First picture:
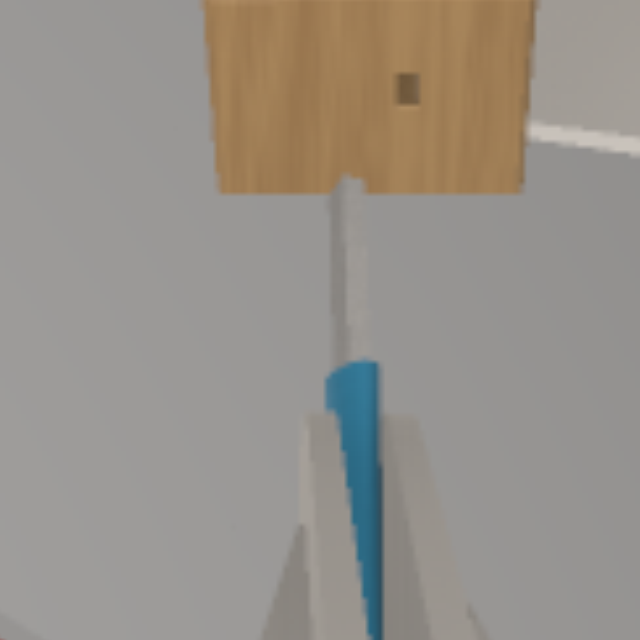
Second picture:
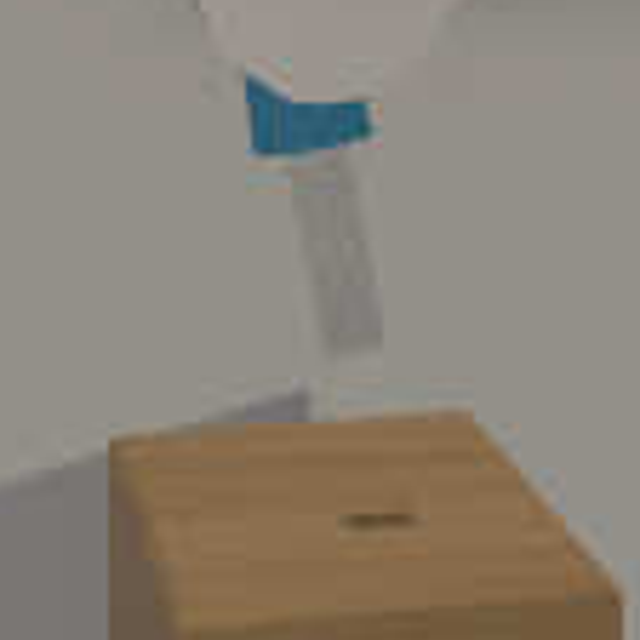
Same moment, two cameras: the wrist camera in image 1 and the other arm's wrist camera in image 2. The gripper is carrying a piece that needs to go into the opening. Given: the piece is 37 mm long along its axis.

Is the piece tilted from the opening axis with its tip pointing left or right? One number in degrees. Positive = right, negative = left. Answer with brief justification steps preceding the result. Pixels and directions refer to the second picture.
Tip at (354, 348)
10 mm back along its center line: (327, 213)
If it were straight, that would be at (353, 209)
The difference has a component of 26.3 px left
At about 13.75 px/mm, that's 26.3 / 13.75 = 1.9 mm
Its tail end leans asin(1.9 / 10) = 11° that way, so its tip points right
So: 11

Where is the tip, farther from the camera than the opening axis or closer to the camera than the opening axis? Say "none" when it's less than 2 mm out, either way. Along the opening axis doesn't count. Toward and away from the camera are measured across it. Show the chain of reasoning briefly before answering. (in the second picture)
The second picture: tip at (354, 348), opening at (377, 518)
The first picture: tip at (345, 186), opening at (407, 91)
Let g be the gap along the axis, d the offset away from the second picture's camera, and s the offset to the right in the second picture
s ≈ -1.5 mm
In the second picture it looks 11.1 mm out along the axis: 0.92 g + 0.4 d = 11.1
In the first picture it looks -5.9 mm across the axis (right is positive): -0.95 d + 0.32 s = -5.9
Solving: g = 9.6 mm, d = 5.7 mm
So: Farther

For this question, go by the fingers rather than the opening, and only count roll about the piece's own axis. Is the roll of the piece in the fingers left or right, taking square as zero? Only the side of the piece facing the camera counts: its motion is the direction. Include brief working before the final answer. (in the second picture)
Across its tip, its midline runs from (325, 352) to (384, 343)
Square in the fingers, that would run from (325, 355) to (383, 341)
So it's rolled about 12° left
So: Left

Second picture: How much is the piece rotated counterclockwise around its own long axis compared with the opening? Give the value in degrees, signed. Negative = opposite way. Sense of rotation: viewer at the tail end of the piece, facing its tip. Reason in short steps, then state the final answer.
Across its tip, its midline runs from (325, 352) to (384, 343)
Matched to the opening, that would run from (326, 356) to (383, 340)
So it's rolled about 16° clockwise
So: -16

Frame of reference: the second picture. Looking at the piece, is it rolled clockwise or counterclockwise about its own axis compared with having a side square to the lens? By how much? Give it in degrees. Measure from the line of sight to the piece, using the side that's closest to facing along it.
Can't tell exactly from this view: somewhere between 37 degrees clockwise and 8 degrees counterclockwise. I'd look again from closer, or from another side.

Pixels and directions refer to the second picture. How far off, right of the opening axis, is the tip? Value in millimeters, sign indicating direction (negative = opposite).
-1.5

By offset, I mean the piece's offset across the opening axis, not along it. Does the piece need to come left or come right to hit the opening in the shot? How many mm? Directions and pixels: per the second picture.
Right, 1.5 mm
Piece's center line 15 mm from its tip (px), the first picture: (352, 375)
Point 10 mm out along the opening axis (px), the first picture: (414, 190)
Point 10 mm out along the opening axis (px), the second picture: (376, 373)
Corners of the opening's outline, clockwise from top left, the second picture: (342, 514), (405, 510), (414, 522), (349, 528)
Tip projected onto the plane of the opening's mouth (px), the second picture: (355, 483)
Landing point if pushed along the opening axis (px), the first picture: (342, 90)
